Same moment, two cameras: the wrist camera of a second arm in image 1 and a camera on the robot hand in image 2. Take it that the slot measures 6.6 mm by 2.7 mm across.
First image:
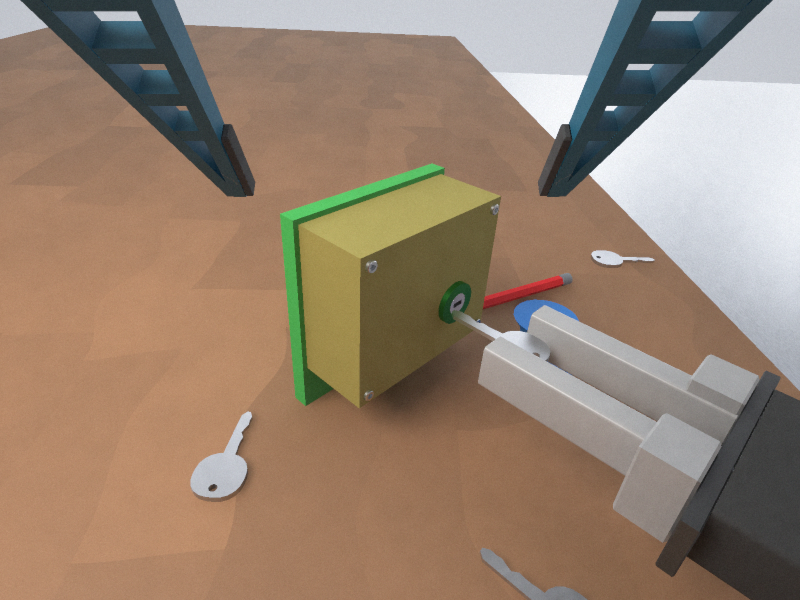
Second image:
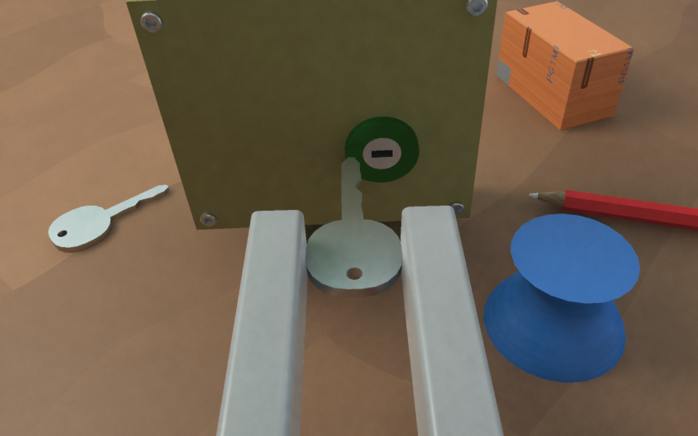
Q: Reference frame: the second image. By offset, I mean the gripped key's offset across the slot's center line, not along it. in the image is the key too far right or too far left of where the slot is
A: too far left
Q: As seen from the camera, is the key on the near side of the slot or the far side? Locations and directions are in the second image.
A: near
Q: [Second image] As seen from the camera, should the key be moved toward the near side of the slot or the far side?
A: far
